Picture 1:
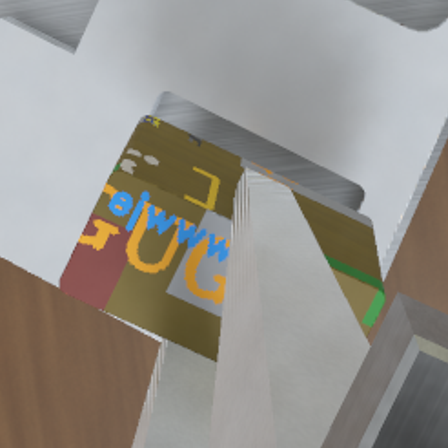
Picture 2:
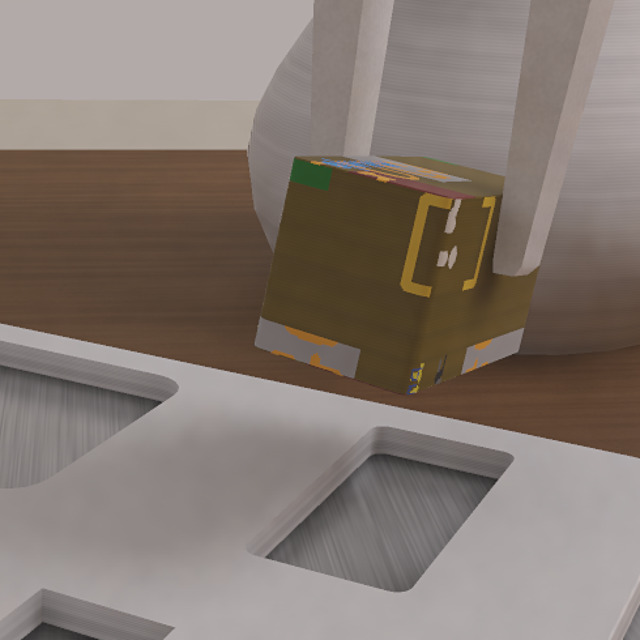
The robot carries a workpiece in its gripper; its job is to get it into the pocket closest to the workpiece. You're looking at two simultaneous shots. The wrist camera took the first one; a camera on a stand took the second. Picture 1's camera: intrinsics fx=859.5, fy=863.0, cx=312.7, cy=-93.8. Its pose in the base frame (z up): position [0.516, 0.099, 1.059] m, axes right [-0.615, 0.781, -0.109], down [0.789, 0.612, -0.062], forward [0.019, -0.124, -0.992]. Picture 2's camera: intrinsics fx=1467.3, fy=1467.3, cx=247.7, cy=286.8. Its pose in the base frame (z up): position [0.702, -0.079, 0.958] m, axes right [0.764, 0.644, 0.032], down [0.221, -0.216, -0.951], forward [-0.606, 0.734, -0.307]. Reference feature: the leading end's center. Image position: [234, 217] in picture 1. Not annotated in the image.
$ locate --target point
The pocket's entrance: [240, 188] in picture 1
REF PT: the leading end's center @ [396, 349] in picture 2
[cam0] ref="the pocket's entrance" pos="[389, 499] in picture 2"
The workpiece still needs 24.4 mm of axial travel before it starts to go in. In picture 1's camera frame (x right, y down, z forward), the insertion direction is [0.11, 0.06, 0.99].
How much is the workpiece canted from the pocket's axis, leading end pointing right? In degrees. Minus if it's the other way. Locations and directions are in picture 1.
-7
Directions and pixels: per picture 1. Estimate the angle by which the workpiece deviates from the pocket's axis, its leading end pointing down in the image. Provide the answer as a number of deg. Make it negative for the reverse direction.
-10
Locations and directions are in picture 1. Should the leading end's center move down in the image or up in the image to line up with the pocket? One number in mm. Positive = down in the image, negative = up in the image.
0.3
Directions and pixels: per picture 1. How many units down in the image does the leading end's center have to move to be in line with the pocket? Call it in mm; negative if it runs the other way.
0.3
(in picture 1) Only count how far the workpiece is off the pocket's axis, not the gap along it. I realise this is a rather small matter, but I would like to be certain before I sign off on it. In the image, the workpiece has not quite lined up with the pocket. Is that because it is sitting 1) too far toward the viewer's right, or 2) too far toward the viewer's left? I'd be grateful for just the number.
1
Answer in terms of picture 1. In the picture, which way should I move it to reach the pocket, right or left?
left
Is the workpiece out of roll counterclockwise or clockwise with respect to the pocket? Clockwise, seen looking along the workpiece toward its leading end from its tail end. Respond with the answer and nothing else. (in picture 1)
clockwise
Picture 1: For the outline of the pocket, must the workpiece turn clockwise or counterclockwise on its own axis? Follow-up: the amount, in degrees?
counterclockwise, 2°
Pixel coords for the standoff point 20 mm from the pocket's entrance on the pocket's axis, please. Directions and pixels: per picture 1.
[222, 212]
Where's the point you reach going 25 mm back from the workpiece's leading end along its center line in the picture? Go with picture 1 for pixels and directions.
[224, 282]
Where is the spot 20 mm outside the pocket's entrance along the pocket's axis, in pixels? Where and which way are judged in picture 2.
[397, 383]
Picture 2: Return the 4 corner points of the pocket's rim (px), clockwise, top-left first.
[238, 551], [376, 423], [518, 454], [406, 595]
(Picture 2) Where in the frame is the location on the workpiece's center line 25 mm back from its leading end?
[431, 194]
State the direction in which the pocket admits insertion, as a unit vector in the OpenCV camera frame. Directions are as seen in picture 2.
[-0.03, 0.95, 0.31]
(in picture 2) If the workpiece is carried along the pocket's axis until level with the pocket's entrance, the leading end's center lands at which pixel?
[386, 489]
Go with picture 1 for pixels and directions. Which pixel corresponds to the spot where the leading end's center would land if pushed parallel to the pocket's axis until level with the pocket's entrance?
[255, 187]
